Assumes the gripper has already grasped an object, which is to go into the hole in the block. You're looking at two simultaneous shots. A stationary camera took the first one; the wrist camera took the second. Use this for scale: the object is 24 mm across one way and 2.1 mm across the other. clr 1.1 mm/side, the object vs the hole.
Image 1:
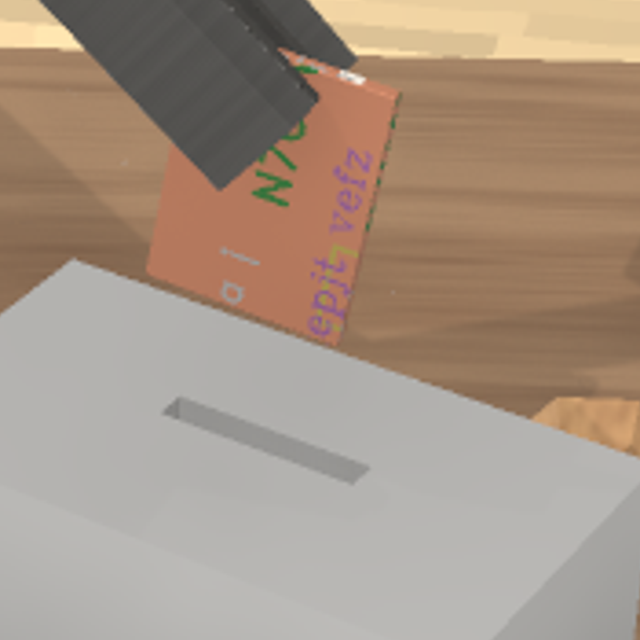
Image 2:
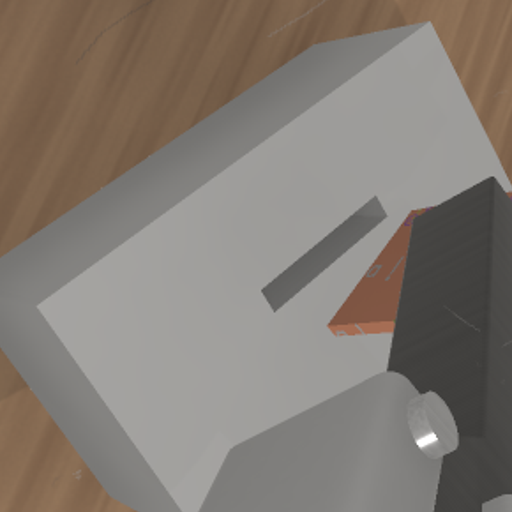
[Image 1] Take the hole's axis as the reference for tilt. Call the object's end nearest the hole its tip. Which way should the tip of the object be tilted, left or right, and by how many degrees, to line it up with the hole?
Right, 9 degrees
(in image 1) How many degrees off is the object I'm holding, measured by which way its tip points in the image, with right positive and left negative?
-9°
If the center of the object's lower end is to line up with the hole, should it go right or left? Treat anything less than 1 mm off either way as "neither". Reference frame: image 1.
Right
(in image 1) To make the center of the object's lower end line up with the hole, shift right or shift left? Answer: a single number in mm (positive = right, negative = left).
3.1
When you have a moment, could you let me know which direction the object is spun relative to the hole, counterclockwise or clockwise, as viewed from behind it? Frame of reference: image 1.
Counterclockwise
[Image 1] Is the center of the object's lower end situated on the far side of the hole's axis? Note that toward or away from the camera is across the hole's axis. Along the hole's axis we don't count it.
Yes
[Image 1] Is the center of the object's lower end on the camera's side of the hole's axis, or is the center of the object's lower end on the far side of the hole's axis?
Far side
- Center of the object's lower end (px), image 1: x=243, y=307
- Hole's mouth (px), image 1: x=264, y=439
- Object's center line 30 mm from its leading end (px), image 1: x=293, y=74
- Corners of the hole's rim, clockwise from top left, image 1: x=159, y=413, x=179, y=396, x=371, y=467, x=352, y=485
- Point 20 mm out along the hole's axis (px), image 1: x=271, y=292
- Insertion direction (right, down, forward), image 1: [0.02, 0.80, 0.60]
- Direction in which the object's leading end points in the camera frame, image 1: [-0.13, 0.79, 0.60]
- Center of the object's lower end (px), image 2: x=374, y=270
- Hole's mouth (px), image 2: x=327, y=251
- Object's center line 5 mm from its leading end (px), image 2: x=396, y=267
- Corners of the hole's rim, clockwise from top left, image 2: x=260, y=290, x=375, y=195, x=387, y=216, x=274, y=312
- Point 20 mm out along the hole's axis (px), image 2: x=401, y=257
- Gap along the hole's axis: 17.0 mm
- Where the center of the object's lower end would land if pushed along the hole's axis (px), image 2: x=312, y=265
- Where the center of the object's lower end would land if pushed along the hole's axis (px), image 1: x=238, y=431
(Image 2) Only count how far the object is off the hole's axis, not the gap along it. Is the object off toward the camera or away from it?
toward
